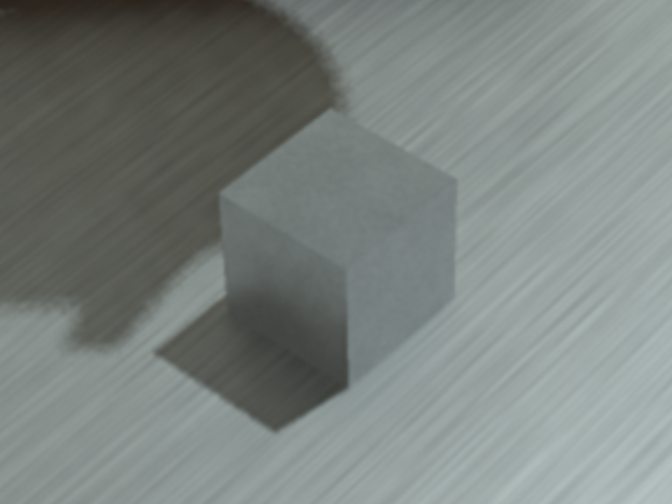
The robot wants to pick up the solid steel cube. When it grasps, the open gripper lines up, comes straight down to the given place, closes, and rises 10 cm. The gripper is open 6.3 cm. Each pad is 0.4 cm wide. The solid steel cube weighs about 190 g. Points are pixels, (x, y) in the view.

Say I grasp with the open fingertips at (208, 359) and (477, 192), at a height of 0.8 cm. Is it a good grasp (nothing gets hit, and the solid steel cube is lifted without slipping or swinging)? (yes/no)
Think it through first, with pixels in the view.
Way in: clear.
The fingers overlap it by 2.1 cm from their tips.
Width at the pads: 2.9 cm
Once gripped, the pads press on it about 5° from head-on.
Weight: about 190 g
Center of mass: (339, 246), 0.1 cm horizontally from the middle of where it's gripped
The pads can hold that.
Answer: yes
